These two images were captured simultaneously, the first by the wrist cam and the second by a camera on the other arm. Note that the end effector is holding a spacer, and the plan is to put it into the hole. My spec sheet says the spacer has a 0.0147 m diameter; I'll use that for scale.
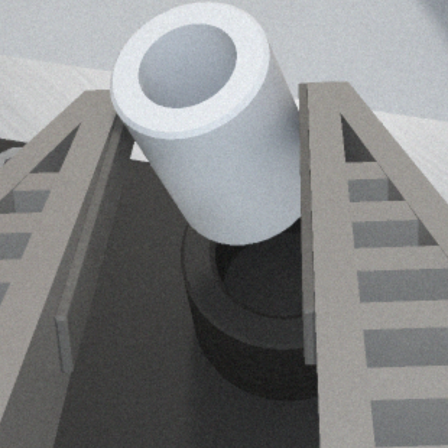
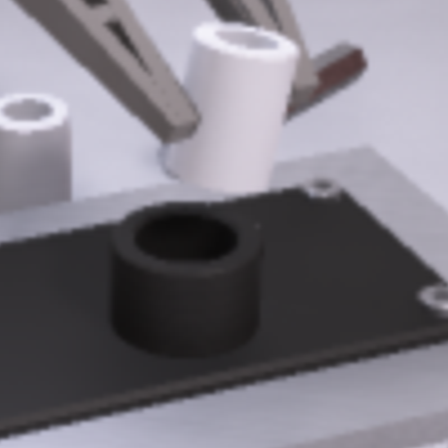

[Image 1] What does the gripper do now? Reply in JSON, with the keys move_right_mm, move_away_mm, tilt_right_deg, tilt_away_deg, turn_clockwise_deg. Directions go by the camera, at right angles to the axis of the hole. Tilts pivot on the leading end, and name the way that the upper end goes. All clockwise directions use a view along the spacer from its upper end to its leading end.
{"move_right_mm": 3.1, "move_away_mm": -2.7, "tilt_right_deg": 12, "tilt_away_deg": -1, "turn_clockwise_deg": 0}
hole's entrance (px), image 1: (285, 247)
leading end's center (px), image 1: (248, 178)
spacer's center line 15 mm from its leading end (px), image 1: (203, 95)
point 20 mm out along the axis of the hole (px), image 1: (277, 144)
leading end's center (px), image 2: (217, 172)
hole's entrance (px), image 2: (186, 235)
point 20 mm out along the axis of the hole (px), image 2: (190, 110)
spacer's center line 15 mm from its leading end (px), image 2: (239, 72)
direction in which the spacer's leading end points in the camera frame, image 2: [-0.14, 0.89, 0.42]
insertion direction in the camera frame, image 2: [0.04, 0.85, 0.52]
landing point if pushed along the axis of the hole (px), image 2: (215, 235)
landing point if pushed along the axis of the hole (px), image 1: (253, 228)
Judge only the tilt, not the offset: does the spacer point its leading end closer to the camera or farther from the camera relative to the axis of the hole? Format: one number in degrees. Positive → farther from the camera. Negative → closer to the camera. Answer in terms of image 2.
-7
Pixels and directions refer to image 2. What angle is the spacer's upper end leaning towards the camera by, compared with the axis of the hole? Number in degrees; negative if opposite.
-7
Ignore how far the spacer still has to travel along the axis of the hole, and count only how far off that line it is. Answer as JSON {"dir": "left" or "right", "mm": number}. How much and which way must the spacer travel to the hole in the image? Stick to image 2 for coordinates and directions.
{"dir": "left", "mm": 4}
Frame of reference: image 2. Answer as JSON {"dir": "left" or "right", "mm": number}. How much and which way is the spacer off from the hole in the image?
{"dir": "right", "mm": 4}
